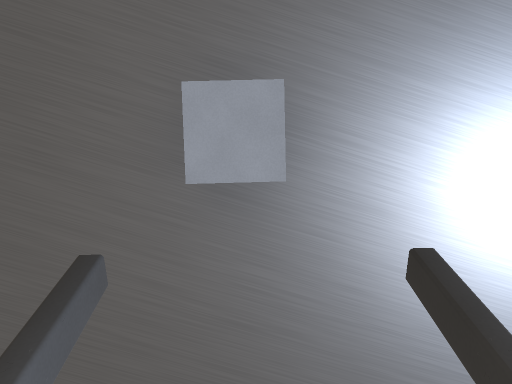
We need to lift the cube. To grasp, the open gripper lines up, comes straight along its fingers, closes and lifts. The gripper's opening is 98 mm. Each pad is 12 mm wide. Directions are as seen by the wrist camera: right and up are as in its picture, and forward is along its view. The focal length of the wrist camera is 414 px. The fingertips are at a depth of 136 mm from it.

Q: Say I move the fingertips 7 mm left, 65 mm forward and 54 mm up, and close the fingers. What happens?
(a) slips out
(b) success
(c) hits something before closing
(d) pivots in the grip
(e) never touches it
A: b

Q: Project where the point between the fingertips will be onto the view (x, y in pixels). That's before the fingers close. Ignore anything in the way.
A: (242, 130)

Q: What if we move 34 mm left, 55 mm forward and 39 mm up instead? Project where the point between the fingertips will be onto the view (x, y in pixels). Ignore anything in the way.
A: (183, 160)

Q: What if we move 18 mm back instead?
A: (257, 276)

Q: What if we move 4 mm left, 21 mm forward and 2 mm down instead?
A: (245, 261)

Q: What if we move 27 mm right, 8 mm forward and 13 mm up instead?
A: (334, 222)

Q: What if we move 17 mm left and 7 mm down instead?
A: (207, 287)

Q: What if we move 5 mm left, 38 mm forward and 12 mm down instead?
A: (245, 278)

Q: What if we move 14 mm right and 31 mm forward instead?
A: (292, 251)

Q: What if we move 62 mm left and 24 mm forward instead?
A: (96, 254)
